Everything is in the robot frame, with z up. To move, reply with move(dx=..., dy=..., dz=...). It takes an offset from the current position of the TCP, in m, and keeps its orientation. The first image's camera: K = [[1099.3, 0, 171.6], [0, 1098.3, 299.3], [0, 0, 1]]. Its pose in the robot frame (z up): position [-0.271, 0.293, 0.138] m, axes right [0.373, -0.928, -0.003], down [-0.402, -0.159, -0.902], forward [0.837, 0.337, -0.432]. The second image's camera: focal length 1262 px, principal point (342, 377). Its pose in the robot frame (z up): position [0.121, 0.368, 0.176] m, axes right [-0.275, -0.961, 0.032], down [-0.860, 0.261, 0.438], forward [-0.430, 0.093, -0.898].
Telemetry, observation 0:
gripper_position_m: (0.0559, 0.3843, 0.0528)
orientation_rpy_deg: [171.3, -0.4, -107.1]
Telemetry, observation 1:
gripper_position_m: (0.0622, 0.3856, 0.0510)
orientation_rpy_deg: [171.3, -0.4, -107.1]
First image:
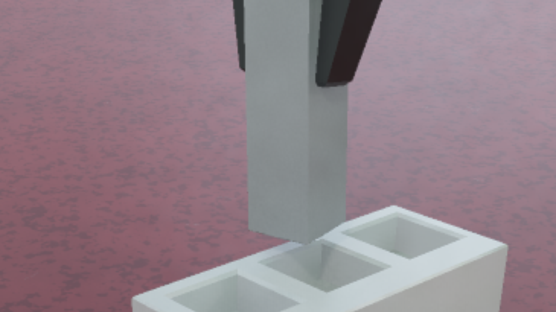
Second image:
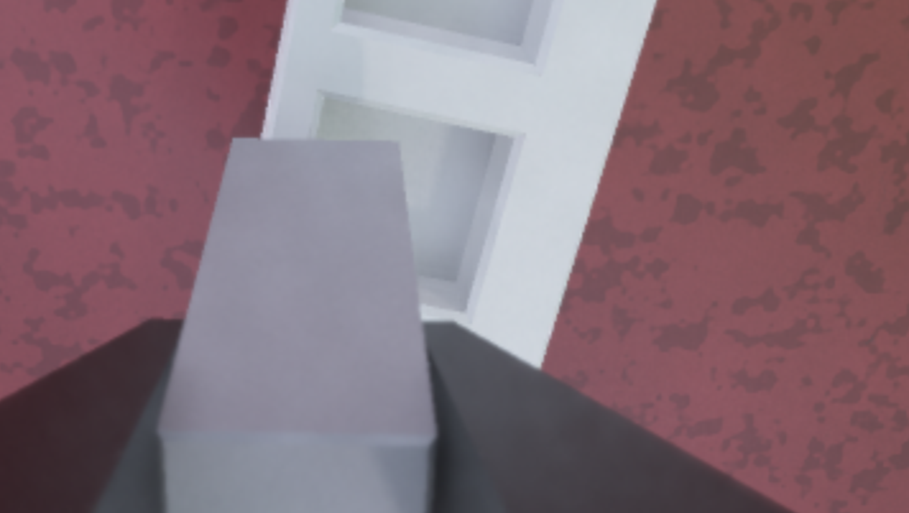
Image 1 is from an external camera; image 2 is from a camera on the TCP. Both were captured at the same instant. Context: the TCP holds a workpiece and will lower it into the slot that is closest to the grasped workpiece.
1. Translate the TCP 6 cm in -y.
move(dx=0.0000, dy=-0.0600, dz=0.0000)
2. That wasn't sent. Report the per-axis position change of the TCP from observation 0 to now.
(0.0063, 0.0013, -0.0018)
